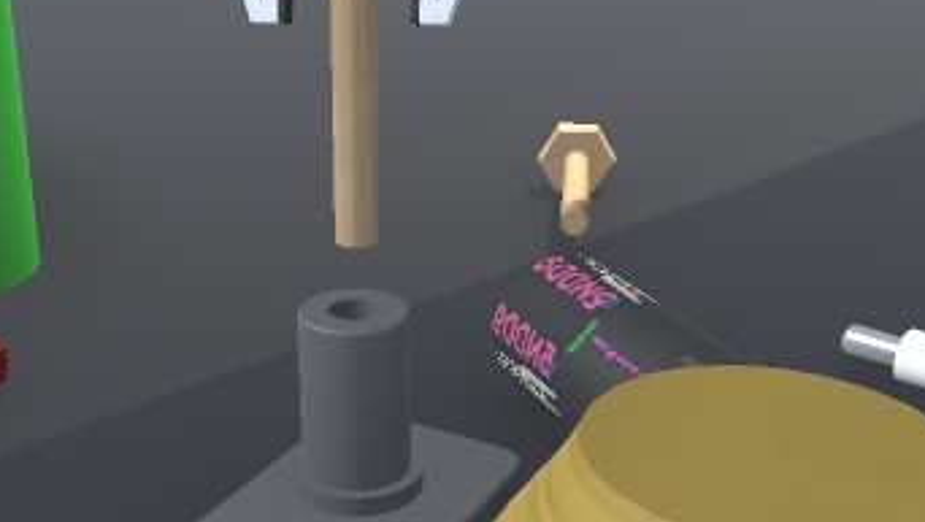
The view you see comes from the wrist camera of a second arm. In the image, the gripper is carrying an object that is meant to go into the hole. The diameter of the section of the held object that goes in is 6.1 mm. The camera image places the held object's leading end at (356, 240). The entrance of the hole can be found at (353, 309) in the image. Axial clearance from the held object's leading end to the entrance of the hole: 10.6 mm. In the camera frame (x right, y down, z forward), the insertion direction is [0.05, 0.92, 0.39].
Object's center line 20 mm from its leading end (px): (354, 103)
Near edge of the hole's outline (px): (353, 320)
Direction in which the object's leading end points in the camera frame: [0.04, 0.92, 0.39]
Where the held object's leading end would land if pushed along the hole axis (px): (357, 308)
